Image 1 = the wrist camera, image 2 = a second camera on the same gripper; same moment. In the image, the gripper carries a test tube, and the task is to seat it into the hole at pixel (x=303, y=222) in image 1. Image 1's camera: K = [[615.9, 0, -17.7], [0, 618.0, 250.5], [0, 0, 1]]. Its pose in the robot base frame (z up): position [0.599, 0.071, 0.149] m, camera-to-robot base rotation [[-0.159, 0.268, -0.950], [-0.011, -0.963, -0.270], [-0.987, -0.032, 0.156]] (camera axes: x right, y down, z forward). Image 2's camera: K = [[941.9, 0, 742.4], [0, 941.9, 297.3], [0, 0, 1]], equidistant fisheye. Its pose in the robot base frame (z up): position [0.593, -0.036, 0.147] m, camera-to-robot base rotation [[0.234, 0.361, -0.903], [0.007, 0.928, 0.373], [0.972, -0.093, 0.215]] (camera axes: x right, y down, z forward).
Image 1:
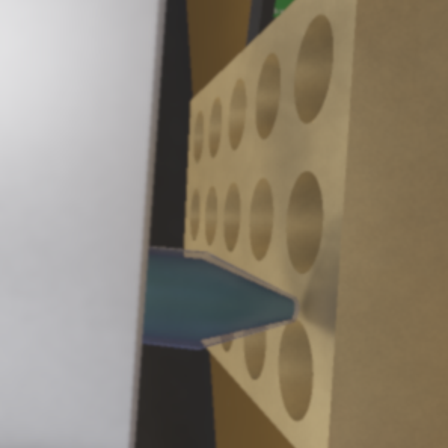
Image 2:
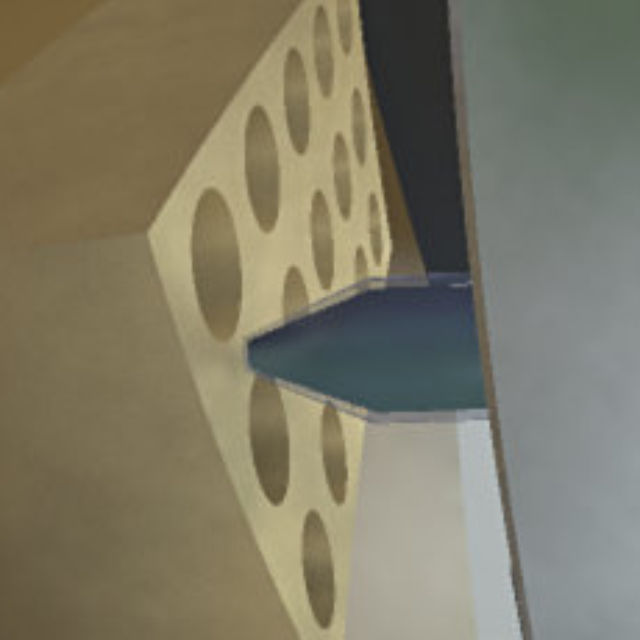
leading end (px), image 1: [294, 309]
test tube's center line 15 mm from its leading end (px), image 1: [225, 302]
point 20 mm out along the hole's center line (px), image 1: [211, 220]
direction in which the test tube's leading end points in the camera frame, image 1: [0.99, 0.09, -0.14]
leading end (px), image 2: [247, 354]
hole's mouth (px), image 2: [270, 437]
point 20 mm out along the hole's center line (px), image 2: [382, 427]
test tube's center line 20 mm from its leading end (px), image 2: [370, 350]
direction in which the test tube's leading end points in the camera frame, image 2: [-0.97, 0.03, -0.24]
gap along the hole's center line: 2 mm
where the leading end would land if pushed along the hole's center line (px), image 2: [236, 355]
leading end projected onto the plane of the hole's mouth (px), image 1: [303, 309]

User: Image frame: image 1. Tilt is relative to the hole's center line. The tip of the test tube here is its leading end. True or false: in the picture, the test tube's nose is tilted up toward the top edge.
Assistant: False

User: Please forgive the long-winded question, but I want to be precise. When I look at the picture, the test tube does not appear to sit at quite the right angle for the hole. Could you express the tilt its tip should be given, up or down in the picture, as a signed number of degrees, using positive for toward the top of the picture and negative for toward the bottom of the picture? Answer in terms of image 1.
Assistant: +3°
